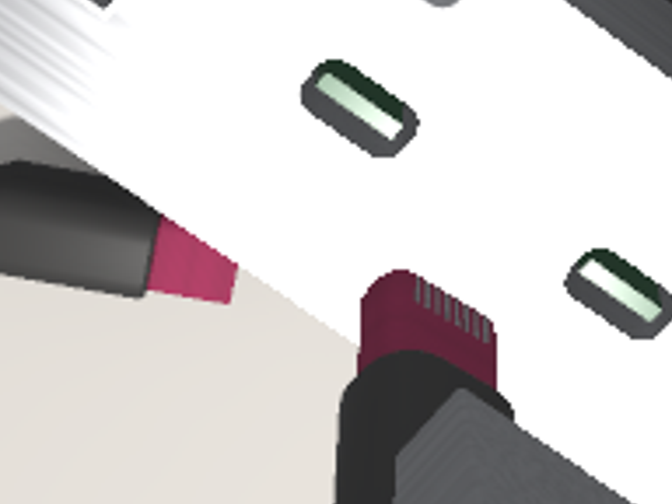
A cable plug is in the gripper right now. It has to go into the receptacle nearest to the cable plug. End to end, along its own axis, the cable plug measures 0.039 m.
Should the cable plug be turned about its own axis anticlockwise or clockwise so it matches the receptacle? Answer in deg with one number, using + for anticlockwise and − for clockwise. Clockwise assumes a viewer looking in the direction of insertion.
-1
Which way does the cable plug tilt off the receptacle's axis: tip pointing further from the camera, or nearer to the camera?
Nearer
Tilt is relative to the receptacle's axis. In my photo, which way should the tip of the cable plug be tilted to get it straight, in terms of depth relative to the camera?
Away from the camera
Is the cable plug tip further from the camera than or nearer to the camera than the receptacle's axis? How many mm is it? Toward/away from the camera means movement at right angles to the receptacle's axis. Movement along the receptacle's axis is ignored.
3.8 mm further
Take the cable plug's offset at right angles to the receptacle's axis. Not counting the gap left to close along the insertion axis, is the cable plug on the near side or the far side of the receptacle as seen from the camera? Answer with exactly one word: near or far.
far
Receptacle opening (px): [359, 109]
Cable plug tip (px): [428, 315]
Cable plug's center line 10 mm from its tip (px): [428, 394]
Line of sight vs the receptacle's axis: 28°
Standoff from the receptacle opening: 33.0 mm
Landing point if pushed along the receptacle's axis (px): [427, 141]
